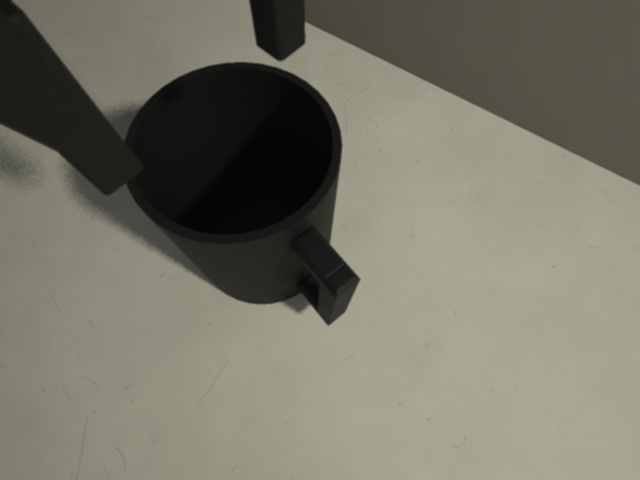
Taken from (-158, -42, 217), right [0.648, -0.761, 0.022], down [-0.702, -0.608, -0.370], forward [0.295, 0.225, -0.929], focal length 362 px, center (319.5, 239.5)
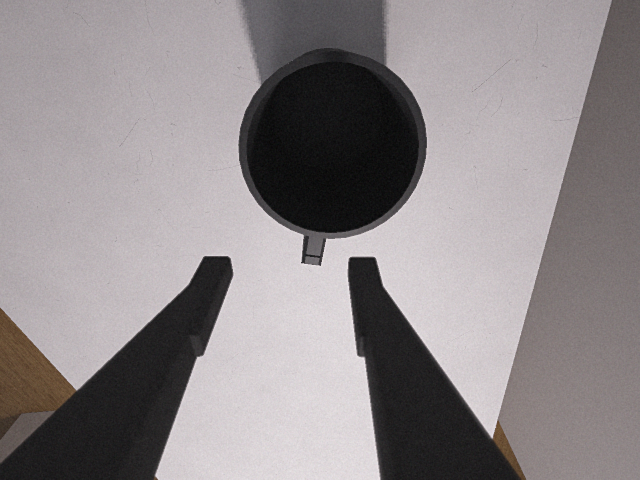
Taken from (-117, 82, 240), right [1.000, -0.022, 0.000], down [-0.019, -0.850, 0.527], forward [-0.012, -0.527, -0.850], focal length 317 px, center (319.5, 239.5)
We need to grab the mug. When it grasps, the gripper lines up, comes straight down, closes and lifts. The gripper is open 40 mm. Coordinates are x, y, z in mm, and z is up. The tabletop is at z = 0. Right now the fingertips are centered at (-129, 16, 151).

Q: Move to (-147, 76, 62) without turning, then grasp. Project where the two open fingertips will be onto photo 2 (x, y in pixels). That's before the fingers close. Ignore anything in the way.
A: (217, 59) and (299, 59)

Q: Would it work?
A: No.

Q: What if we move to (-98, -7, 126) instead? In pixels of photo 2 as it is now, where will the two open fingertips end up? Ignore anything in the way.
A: (322, 272) and (410, 272)

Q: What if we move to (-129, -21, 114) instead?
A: (262, 279) and (340, 280)

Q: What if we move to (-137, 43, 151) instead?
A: (191, 195) and (323, 196)

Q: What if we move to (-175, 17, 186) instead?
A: (19, 346) and (176, 347)
